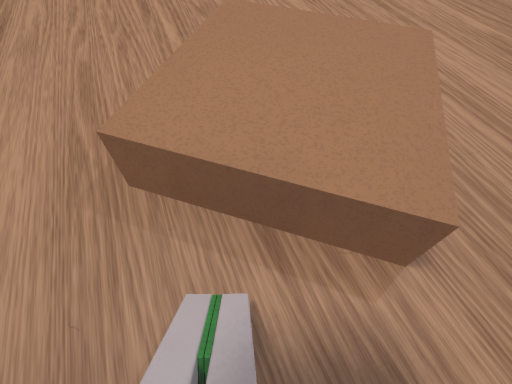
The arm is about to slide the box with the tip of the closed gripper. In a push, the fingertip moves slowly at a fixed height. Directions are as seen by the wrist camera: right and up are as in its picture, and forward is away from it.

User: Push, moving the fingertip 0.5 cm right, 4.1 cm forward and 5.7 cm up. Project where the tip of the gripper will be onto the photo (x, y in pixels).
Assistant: (240, 151)

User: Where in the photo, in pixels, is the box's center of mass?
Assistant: (295, 100)

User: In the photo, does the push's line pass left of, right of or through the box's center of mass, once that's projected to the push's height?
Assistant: Left of it

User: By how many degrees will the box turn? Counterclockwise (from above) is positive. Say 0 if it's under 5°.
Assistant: -8

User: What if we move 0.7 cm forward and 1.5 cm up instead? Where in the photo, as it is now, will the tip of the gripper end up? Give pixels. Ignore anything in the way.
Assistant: (220, 258)

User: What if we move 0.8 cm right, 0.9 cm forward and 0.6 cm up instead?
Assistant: (243, 284)
